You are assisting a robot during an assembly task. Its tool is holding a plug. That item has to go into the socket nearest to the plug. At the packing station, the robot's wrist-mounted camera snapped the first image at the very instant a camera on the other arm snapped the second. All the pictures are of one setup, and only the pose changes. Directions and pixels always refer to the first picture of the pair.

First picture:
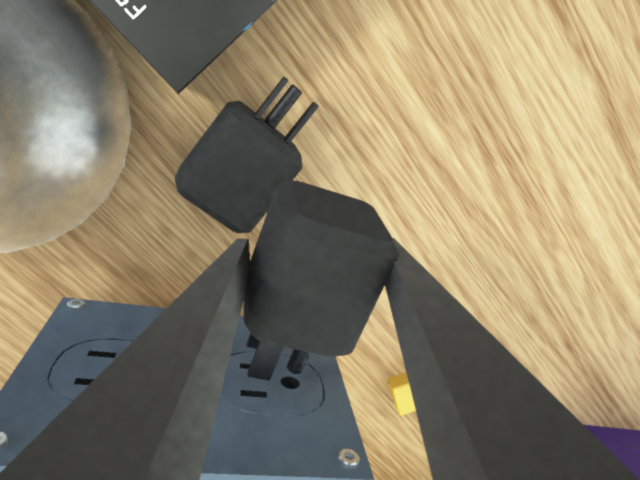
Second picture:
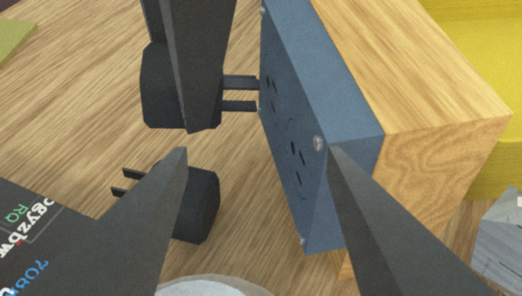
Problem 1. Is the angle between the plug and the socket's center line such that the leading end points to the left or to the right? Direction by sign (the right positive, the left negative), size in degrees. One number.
-9
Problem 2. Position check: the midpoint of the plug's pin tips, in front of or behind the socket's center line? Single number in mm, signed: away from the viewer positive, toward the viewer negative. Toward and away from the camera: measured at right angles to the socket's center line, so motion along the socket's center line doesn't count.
-2.0
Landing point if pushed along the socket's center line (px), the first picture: [270, 385]

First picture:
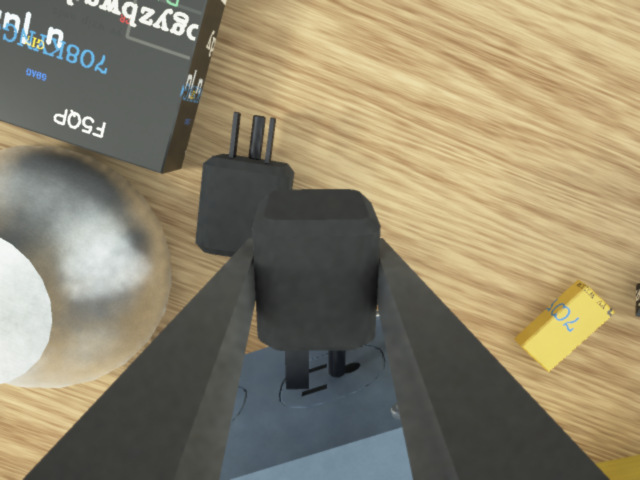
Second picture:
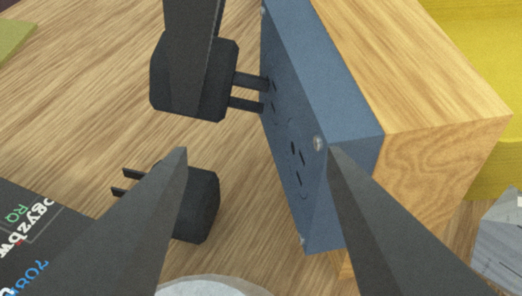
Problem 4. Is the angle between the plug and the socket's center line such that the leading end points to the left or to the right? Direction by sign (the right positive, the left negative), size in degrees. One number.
-18
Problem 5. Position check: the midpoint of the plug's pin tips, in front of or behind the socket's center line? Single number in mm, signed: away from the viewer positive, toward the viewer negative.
-2.1
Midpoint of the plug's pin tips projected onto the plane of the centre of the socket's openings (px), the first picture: [319, 382]

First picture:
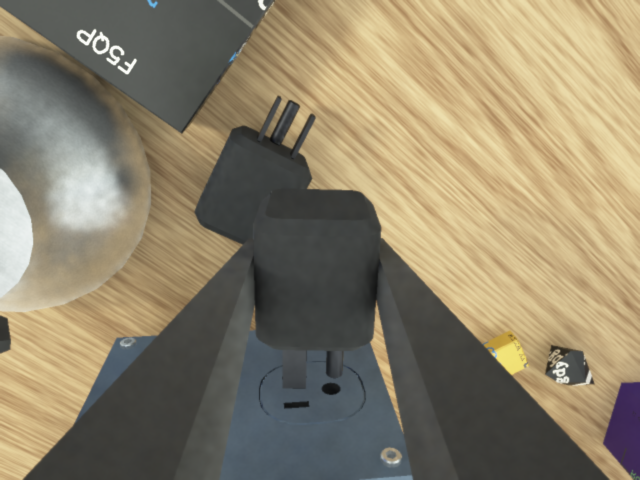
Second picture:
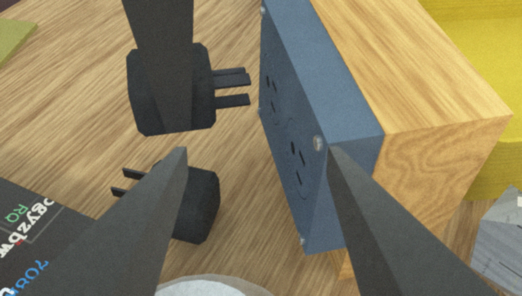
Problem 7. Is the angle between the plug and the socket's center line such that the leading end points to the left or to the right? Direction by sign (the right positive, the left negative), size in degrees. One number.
-1
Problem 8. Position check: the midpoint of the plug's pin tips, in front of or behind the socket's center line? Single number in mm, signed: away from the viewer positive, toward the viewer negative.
-7.3
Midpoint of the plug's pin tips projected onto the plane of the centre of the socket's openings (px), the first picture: [313, 405]
